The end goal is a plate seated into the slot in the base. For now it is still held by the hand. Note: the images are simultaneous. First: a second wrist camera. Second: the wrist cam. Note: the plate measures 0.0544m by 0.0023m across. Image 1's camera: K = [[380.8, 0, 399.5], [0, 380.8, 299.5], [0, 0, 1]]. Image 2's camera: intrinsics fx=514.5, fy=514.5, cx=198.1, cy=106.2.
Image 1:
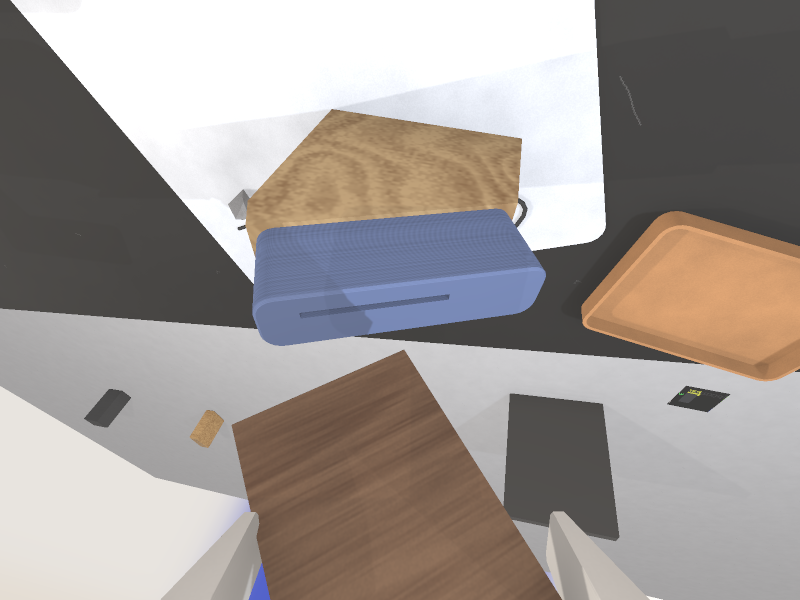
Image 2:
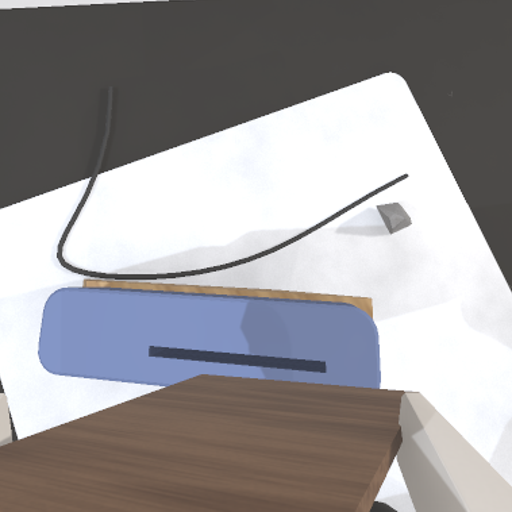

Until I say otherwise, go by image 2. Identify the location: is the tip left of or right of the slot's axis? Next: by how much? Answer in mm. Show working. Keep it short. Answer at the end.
Tip at (301, 387), slot at (233, 358)
Gap along the axis ≈ 29.9 mm
Pushed straight in, it lands at (304, 369)
Its miss has a component of 70.0 px right
Scale that way ≈ 3.3 px/mm
Offset = 70.0 / 3.3 = 21.2 mm
So: 21.2 mm right
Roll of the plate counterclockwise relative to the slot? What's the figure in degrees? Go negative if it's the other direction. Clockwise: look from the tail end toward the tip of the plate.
3
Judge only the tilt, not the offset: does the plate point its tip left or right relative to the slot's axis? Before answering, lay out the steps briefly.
Tip at (301, 387)
50 mm back along its center line: (210, 444)
If it were straight, that would be at (290, 445)
The difference has a component of 82.3 px left
At about 6.25 px/mm, that's 82.3 / 6.25 = 13.2 mm
Its tail end leans asin(13.2 / 50) = 15° that way, so its tip points right
So: right
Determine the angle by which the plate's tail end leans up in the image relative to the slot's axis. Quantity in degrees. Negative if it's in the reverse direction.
-1
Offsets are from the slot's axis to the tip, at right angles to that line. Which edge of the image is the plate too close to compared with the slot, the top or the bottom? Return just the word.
bottom
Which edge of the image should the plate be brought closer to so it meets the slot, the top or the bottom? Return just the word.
top
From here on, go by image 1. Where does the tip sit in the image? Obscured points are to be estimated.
(324, 386)
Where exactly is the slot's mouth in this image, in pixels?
(377, 306)
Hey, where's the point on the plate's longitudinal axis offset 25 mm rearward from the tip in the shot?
(356, 461)
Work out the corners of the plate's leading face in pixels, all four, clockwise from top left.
(231, 424), (403, 349), (403, 353), (234, 427)
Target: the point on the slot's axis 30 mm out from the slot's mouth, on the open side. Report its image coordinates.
(393, 377)
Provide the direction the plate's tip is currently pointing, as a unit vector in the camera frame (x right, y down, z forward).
[-0.46, -0.65, 0.60]
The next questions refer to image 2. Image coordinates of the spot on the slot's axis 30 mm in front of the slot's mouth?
(216, 374)
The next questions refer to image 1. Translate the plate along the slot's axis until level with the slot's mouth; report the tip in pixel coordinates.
(317, 311)
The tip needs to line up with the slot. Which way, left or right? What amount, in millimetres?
21.2 mm right
